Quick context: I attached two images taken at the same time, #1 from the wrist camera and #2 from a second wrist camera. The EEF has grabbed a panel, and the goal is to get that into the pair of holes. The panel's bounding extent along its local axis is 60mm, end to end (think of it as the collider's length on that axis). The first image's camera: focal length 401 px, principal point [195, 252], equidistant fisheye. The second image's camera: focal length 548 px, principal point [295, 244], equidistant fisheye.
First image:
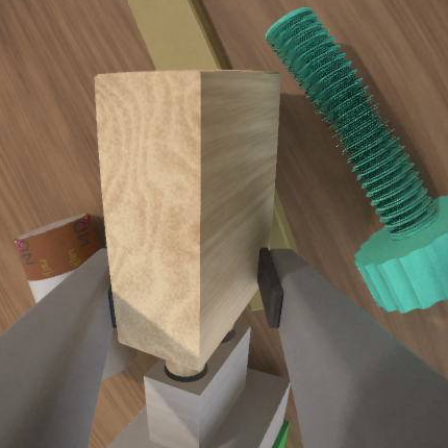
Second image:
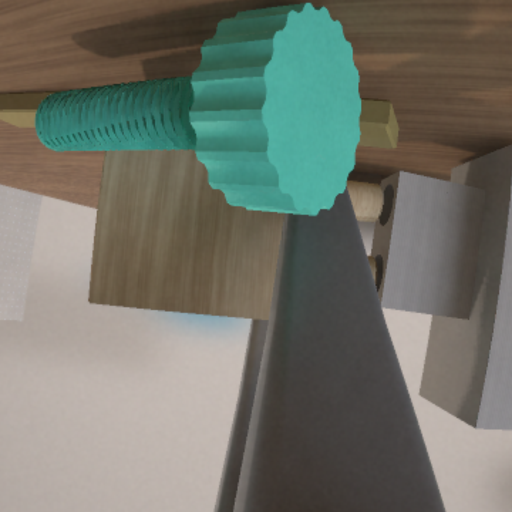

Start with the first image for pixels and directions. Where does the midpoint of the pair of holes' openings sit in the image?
[202, 349]

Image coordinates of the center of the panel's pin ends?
[201, 344]

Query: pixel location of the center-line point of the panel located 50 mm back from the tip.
[203, 122]

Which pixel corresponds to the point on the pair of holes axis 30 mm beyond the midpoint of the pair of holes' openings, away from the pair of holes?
[204, 227]

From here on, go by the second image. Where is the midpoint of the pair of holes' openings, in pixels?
[381, 239]

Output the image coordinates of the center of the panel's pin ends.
[375, 239]

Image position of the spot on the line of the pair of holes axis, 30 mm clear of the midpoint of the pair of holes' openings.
[249, 216]

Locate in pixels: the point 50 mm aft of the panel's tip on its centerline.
[148, 215]

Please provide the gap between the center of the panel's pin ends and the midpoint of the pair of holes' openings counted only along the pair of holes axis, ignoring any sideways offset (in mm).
1.5 mm

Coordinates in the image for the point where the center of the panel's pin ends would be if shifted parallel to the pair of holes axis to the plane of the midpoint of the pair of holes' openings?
[381, 240]

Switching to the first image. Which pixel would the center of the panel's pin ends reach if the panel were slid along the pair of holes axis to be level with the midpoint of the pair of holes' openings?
[201, 349]

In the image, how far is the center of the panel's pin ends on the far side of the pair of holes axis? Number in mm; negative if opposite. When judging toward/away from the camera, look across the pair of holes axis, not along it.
-0.1

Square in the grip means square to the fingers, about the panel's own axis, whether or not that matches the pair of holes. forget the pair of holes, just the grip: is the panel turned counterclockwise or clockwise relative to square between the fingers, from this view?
clockwise

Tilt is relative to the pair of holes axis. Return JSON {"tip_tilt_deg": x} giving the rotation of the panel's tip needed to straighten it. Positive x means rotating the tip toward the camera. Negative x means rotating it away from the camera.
{"tip_tilt_deg": 4}

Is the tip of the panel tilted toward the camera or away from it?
away

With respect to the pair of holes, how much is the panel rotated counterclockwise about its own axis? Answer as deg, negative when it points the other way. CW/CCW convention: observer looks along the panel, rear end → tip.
0

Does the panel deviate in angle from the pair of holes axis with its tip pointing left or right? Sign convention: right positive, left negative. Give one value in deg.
0

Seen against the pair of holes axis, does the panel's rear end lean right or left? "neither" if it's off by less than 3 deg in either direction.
neither

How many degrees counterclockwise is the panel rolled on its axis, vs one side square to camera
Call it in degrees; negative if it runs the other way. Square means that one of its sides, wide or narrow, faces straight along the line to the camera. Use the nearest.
-26
